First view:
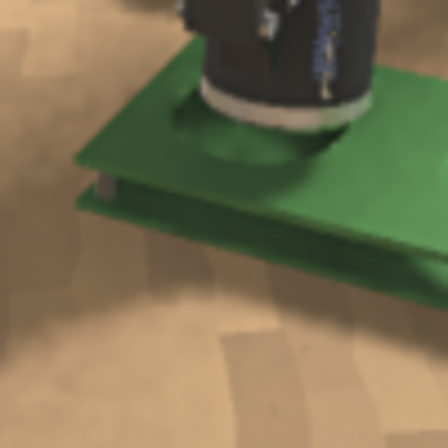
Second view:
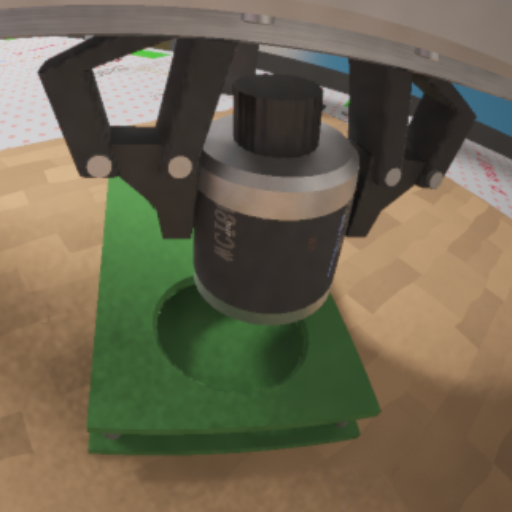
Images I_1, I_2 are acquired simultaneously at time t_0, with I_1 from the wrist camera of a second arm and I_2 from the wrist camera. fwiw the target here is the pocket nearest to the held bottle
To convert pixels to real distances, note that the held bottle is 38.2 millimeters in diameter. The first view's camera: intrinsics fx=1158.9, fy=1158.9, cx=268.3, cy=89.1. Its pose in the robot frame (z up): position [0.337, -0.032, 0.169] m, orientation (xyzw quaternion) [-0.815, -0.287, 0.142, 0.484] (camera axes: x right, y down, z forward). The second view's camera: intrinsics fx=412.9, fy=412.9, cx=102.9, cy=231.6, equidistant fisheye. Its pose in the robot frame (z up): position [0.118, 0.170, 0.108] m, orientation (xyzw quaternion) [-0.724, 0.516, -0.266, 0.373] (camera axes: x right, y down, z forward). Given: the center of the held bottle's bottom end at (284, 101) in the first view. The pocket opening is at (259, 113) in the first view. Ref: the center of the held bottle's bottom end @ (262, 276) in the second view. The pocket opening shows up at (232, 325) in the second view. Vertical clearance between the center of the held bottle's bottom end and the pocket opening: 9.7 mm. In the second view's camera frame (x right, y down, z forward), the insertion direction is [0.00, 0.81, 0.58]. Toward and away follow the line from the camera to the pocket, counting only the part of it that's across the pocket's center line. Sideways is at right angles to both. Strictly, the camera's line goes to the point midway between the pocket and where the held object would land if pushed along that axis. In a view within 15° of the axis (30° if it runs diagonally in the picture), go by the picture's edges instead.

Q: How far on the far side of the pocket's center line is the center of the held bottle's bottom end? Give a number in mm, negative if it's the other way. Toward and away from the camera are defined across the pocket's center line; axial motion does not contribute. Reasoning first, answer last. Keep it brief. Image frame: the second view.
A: The second view: bottom at (262, 276), pocket at (232, 325)
The first view: bottom at (284, 101), pocket at (259, 113)
Let g be the gap along the axis, d the offset away from the second view's camera, and s the offset to the right in the second view
s ≈ 3.7 mm
In the second view it looks 14.9 mm out along the axis: 0.7 g + 0.72 d - 0.02 s = 14.9
In the first view it looks 2.9 mm out along the axis: 0.86 g - 0.36 d - 0.36 s = 2.9
Solving: g = 9.7 mm, d = 11.4 mm
Answer: 11.4

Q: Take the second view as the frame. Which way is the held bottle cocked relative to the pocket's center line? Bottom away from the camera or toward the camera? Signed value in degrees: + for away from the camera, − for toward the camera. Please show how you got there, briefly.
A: If it were straight, the held bottle would be seen about 52° from end-on
It's seen about 47° from end-on
Its top leans 52 - 47 = 5° toward the camera, so its bottom points away from the camera
Answer: 5

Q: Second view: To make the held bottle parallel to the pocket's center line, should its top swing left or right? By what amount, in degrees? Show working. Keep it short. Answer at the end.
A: Bottom at (262, 276)
50 mm back along its center line: (277, 97)
If it were straight, that would be at (307, 96)
The difference has a component of 28.5 px left
At about 4.68 px/mm, that's 28.5 / 4.68 = 6.1 mm
Its top leans asin(6.1 / 50) = 7° that way, so its bottom points right
Answer: Right, 7 degrees

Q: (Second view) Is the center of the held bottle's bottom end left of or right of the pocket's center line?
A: Right
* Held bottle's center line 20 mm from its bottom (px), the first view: (292, 17)
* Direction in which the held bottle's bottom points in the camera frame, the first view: [-0.08, 0.93, 0.36]
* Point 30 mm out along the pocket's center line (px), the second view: (259, 234)
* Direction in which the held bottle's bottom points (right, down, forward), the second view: [0.14, 0.80, 0.59]
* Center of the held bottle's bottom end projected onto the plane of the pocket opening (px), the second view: (254, 301)
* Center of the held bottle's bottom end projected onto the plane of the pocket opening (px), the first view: (282, 138)

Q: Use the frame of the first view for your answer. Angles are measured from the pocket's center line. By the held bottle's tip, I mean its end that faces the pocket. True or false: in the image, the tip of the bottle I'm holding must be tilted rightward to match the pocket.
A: True

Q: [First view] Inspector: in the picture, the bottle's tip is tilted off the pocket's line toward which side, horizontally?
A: Left
